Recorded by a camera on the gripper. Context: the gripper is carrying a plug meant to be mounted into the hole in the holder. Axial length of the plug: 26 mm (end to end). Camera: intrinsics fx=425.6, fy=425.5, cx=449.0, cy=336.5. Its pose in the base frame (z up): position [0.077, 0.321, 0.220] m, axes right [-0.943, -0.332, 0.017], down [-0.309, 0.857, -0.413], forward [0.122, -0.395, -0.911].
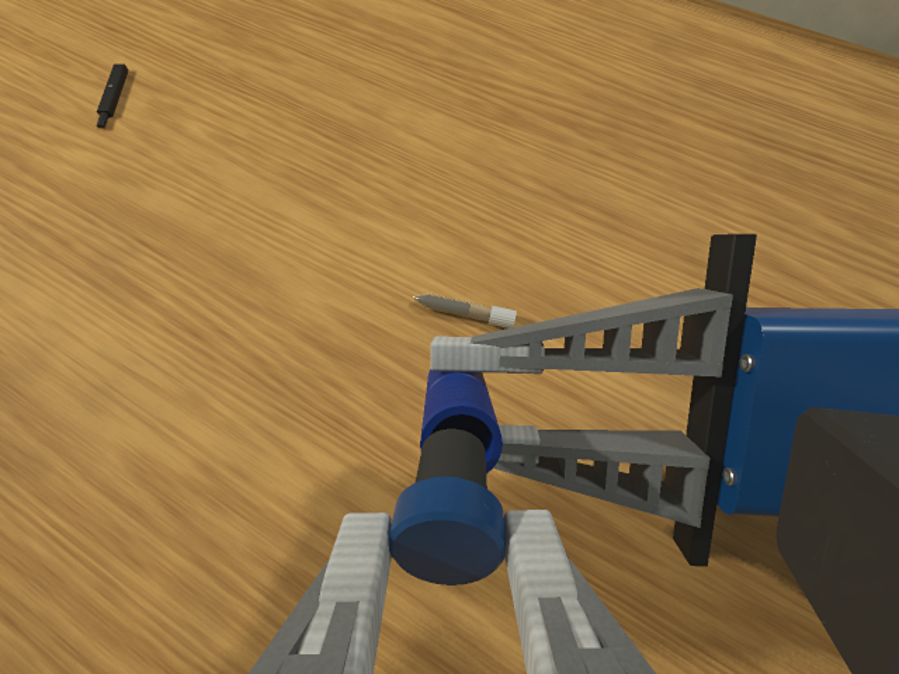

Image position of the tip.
x=453, y=452
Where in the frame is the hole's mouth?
x=461, y=444
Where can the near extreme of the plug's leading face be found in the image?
x=450, y=429
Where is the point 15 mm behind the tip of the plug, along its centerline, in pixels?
x=449, y=506
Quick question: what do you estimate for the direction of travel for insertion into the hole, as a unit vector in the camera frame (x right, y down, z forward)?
[-0.01, -0.21, 0.98]
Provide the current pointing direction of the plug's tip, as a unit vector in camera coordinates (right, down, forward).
[0.06, -0.51, 0.86]
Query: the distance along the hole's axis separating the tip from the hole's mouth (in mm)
4.1
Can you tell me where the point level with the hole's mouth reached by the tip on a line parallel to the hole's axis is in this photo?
x=453, y=444
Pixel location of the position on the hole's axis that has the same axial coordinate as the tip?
x=462, y=452
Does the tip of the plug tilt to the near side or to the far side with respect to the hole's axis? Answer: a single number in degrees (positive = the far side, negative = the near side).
-18
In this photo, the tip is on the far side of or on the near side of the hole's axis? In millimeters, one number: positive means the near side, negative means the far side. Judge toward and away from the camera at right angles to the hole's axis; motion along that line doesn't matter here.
0.2
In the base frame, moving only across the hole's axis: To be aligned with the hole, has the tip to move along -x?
yes
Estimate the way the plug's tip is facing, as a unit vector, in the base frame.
[0.20, -0.80, -0.57]
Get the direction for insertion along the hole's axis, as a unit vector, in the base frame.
[0.20, -0.56, -0.80]
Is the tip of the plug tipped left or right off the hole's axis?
right
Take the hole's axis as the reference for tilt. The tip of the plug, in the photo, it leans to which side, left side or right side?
right
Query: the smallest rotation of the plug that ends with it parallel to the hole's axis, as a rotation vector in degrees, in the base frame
[19, 3, 2]
